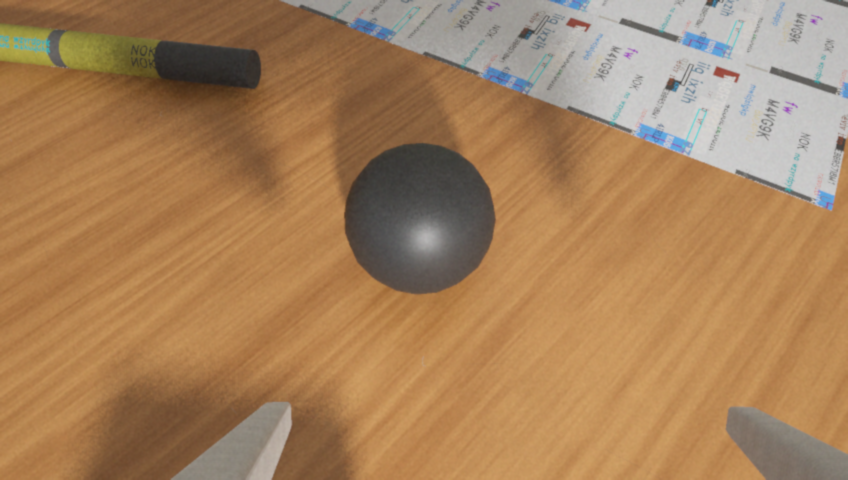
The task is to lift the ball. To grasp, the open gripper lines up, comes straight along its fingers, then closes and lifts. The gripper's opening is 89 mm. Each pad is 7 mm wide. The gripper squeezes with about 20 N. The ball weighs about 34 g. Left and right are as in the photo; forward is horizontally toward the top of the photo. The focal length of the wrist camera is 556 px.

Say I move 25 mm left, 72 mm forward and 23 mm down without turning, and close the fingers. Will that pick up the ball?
Yes.
